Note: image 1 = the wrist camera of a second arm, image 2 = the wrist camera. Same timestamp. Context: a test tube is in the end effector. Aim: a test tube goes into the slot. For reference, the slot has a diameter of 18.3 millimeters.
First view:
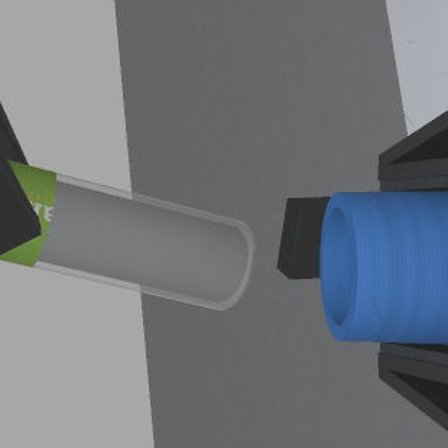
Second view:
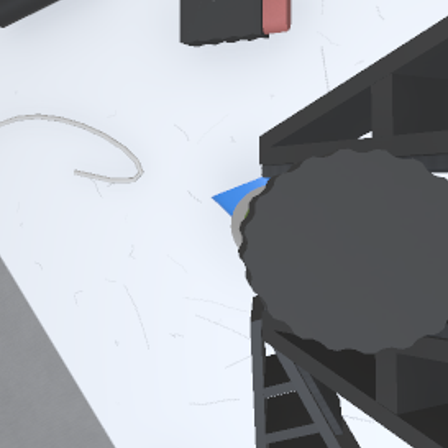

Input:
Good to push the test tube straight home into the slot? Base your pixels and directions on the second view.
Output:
Not yet. Swing the test tube's back end 18° left and 18° up in the image, pivoting on its tip. Shift the test tube 3.3 mm right and 11.4 mm down in the image. Then guide it straight in.
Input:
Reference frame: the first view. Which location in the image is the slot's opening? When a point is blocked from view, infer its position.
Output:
(336, 266)
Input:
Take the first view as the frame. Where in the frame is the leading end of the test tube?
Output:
(233, 266)
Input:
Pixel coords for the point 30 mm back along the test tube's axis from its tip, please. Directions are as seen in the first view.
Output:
(74, 227)
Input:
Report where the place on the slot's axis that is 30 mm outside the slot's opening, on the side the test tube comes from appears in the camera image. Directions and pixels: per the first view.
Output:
(142, 264)
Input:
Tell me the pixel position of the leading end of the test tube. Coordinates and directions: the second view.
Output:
(276, 225)
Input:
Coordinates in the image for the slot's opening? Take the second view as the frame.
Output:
(325, 292)
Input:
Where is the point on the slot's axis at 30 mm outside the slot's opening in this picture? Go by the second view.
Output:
(282, 265)
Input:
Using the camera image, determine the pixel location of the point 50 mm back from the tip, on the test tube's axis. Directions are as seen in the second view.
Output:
(319, 239)
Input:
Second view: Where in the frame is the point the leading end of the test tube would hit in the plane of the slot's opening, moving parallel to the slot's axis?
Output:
(297, 240)
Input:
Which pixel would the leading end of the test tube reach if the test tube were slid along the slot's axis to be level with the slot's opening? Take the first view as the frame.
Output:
(319, 267)
